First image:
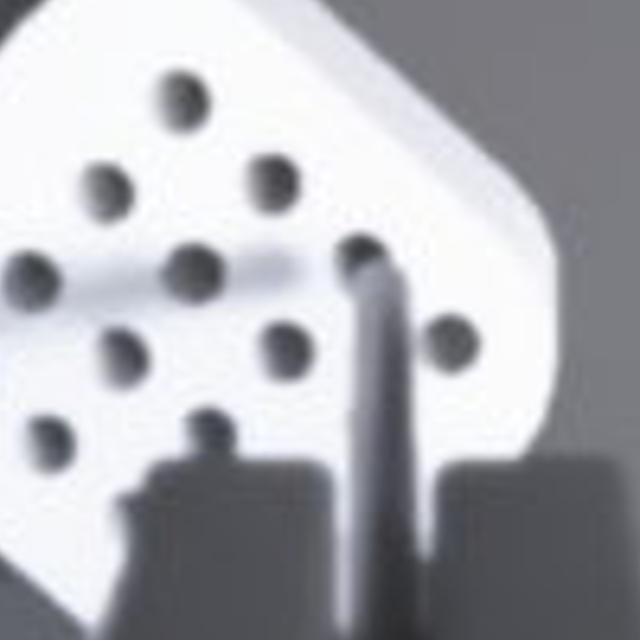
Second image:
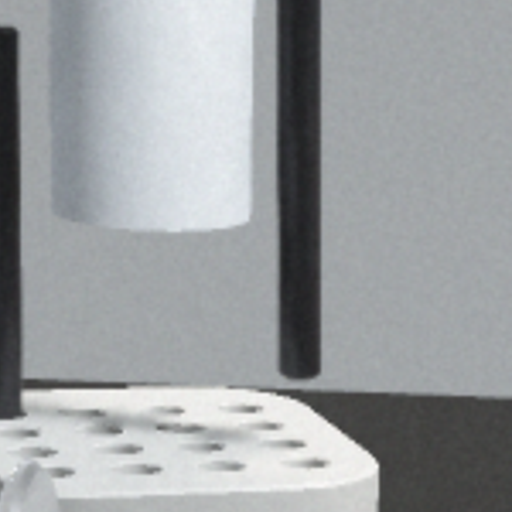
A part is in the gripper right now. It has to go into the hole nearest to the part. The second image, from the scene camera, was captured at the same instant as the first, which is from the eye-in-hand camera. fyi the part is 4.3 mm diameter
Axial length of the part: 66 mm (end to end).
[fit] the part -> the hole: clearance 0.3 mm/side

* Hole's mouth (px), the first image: (360, 265)
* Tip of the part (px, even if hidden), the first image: (383, 287)
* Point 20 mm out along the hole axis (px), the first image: (335, 314)
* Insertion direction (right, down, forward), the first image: [0.07, -0.32, 0.95]
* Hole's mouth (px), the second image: (281, 443)
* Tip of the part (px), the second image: (299, 375)
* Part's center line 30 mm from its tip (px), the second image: (298, 86)
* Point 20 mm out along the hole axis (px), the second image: (285, 250)
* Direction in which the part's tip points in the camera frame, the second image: [-0.07, 0.90, 0.44]
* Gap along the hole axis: 7.5 mm
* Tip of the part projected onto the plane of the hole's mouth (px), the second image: (298, 446)
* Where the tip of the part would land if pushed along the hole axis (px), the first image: (391, 269)
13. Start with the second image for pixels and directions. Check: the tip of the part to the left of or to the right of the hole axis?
Right
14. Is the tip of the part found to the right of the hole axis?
Yes
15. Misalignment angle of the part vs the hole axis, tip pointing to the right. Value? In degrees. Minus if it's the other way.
1
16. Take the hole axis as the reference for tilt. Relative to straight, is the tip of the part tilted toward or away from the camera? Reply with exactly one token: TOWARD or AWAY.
AWAY
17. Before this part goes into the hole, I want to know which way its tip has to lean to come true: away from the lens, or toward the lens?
Toward the lens
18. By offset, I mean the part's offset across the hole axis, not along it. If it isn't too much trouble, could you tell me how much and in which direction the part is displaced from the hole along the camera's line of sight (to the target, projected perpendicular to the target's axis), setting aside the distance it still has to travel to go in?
1.4 mm toward the camera
